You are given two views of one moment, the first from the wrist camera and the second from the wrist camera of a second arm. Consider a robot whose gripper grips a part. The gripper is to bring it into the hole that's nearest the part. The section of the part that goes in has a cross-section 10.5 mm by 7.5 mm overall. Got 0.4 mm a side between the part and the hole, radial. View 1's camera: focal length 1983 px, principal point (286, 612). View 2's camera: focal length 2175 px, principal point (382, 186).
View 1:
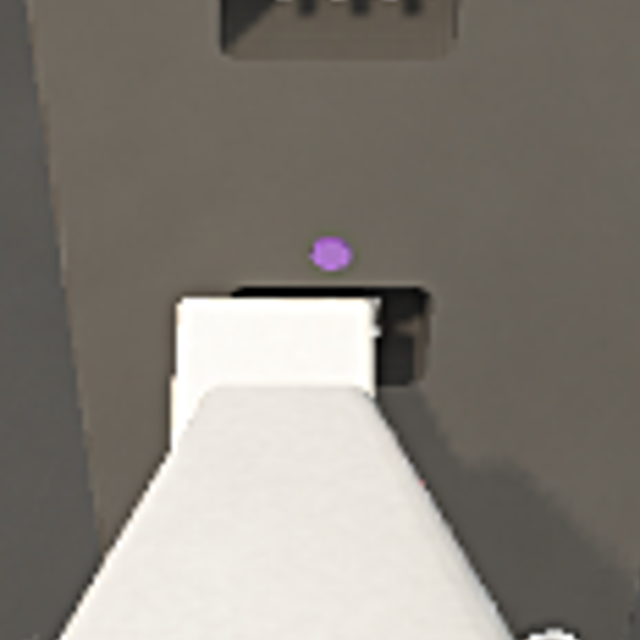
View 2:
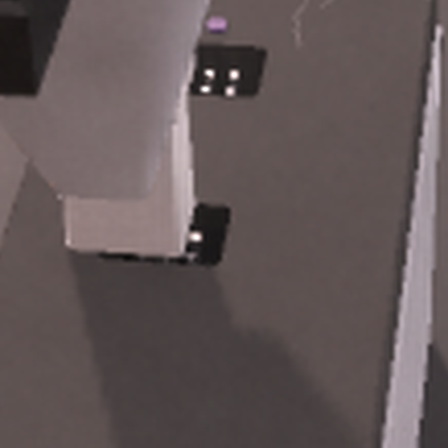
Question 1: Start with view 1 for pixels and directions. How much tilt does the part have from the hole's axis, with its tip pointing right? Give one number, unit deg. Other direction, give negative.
0.6
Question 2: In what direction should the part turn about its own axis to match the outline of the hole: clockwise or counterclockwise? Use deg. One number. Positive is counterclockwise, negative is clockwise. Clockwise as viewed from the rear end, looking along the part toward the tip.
0.0
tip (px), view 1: (275, 340)
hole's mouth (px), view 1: (329, 337)
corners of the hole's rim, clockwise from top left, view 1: (227, 287), (434, 287), (425, 385), (230, 385)
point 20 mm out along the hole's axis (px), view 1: (334, 639)
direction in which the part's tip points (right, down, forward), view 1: [0.01, -0.84, 0.54]
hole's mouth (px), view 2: (164, 231)
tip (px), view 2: (131, 226)
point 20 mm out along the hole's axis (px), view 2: (152, 52)
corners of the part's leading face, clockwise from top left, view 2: (82, 194), (196, 202), (182, 259), (65, 251)
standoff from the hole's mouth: 0.3 mm
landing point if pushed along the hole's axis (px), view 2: (131, 228)
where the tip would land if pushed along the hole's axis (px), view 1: (275, 337)
